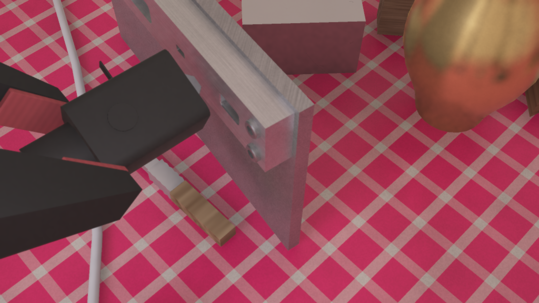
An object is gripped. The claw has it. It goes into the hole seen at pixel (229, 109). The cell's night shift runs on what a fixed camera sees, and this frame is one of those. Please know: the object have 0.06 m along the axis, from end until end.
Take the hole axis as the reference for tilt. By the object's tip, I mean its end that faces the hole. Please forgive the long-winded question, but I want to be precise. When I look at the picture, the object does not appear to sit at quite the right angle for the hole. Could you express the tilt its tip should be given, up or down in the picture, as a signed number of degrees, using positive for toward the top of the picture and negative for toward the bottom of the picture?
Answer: -4°
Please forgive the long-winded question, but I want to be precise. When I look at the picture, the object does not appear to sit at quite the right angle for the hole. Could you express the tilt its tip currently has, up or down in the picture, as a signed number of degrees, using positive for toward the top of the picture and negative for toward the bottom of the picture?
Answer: +4°
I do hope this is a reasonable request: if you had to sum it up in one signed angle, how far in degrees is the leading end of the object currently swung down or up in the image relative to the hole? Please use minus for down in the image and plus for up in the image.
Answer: +4°
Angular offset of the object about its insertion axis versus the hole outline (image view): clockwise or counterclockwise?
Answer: clockwise
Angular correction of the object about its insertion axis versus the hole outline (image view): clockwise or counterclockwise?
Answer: counterclockwise
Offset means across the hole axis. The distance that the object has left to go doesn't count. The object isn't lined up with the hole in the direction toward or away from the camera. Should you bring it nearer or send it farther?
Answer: Nearer
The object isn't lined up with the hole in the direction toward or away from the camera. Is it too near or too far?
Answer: Too far
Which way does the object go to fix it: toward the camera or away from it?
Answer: Toward the camera, 9.5 mm.
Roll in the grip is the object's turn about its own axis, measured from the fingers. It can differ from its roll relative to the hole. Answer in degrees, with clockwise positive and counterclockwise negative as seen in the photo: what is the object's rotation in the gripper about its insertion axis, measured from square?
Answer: +24°
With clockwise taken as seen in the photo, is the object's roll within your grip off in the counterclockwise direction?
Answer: No
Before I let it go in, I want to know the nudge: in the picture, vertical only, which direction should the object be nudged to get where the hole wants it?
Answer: Down
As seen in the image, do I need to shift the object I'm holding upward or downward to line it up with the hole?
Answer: downward
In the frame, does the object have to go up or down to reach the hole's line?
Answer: It has to go down in the frame.
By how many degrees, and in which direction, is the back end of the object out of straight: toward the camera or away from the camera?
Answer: 3°, toward the camera
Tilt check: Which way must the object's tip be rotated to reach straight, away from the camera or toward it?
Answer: The tip must be rotated 3° toward the camera.
